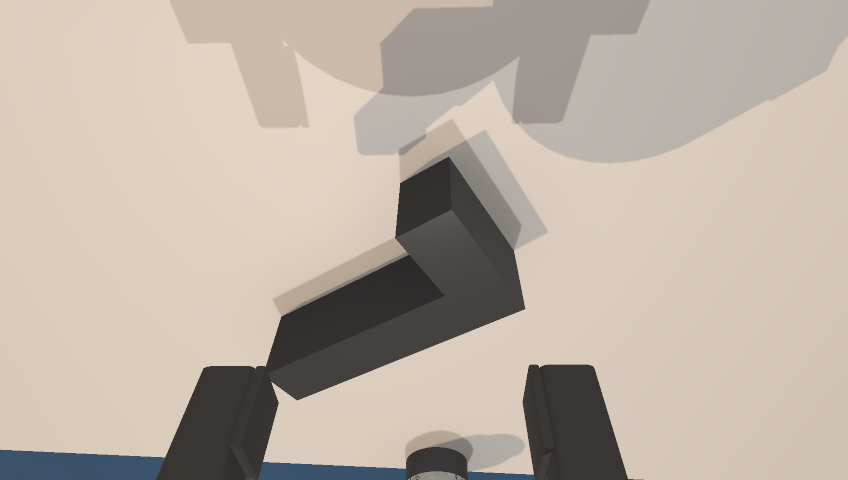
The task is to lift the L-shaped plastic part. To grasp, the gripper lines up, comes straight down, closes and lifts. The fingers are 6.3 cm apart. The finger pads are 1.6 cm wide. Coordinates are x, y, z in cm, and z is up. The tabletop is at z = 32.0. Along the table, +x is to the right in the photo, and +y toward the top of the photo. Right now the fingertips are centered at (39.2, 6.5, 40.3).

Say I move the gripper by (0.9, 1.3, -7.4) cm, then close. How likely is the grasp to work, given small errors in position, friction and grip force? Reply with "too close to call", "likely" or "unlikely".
too close to call

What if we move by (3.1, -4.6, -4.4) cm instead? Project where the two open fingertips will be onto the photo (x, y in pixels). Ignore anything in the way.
(408, 360) and (577, 359)

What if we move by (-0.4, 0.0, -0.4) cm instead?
(259, 370) and (505, 369)

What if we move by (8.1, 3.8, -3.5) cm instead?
(595, 182) and (845, 179)

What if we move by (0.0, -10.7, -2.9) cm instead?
(336, 475) and (483, 475)

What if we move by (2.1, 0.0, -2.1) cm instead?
(366, 323) and (591, 321)

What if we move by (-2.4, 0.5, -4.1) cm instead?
(226, 260) and (430, 258)

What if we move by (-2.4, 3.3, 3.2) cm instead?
(35, 427) and (426, 426)

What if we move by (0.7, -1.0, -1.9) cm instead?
(318, 348) and (534, 347)
